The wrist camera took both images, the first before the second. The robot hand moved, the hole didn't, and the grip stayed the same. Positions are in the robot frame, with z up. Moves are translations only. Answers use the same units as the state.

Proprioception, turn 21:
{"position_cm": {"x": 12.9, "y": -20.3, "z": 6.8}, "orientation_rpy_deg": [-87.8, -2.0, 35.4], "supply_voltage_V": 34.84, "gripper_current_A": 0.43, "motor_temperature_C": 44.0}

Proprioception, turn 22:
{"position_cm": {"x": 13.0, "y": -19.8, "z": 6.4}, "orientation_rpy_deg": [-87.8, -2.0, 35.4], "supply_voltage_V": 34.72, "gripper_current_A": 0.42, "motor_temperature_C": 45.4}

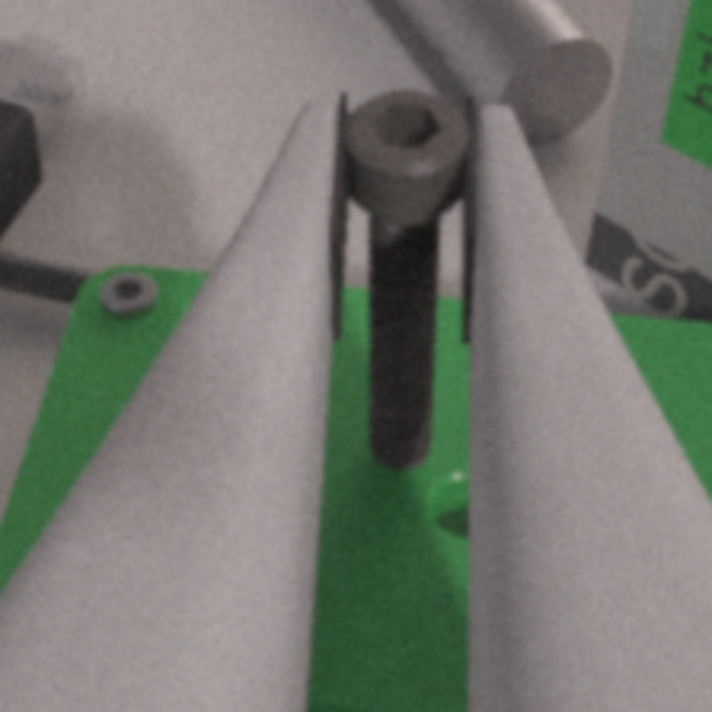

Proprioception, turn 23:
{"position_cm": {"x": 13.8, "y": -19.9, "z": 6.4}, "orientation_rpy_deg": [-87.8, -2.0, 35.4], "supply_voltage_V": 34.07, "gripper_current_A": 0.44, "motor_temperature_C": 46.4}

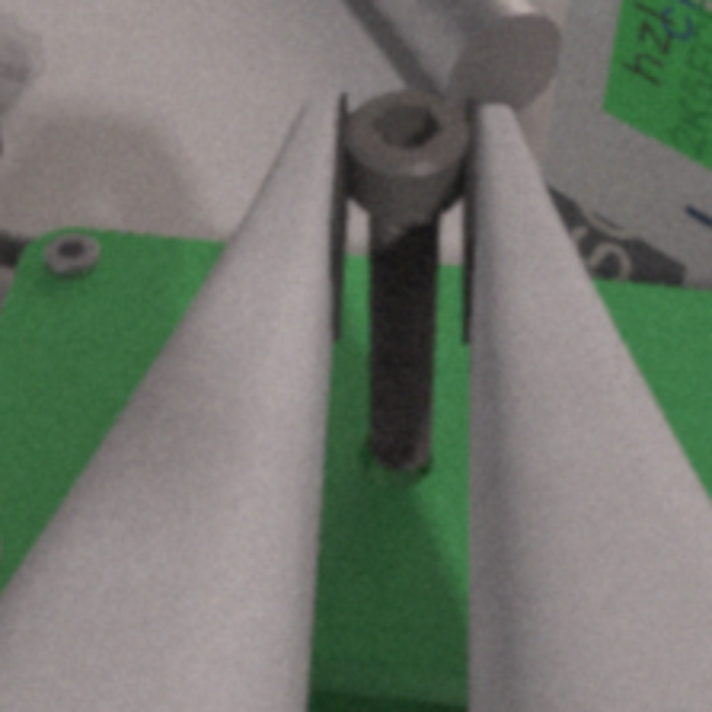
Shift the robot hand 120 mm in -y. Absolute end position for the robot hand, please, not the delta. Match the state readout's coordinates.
{"x": 13.8, "y": -31.9, "z": 6.4}
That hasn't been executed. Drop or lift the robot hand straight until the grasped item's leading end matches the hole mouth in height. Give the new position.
{"x": 13.8, "y": -19.9, "z": 6.4}
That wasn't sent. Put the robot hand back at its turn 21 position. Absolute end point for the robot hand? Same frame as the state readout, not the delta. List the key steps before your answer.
Now at {"x": 13.8, "y": -19.9, "z": 6.4}
Move by {"x": -0.9, "y": -0.4, "z": 0.4}
x: 13.8 - 0.9 = 12.9
y: -19.9 - 0.4 = -20.3
z: 6.4 + 0.4 = 6.8
Final answer: {"x": 12.9, "y": -20.3, "z": 6.8}
